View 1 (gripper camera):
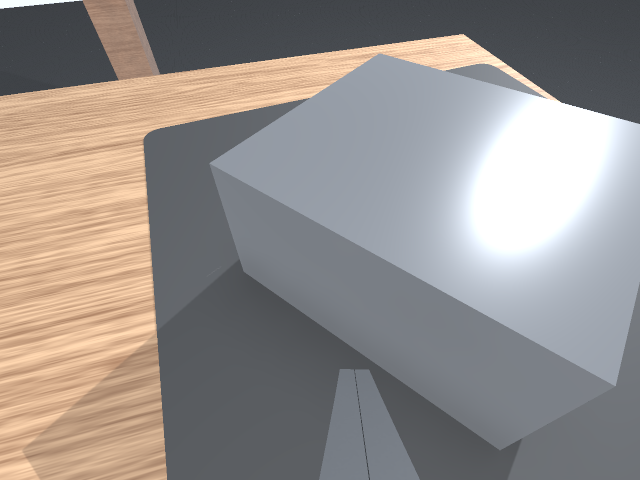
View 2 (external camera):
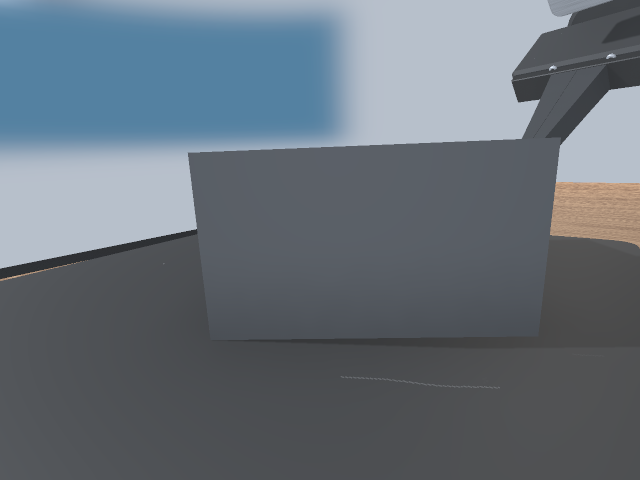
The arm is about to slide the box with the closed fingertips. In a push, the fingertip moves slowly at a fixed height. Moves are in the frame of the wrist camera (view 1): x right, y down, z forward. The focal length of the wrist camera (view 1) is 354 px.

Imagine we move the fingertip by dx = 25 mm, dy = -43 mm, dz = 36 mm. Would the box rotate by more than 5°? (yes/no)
no

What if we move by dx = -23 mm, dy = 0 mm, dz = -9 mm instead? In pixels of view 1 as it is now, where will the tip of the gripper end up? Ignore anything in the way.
[273, 405]

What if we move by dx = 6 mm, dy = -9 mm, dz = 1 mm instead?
[374, 360]
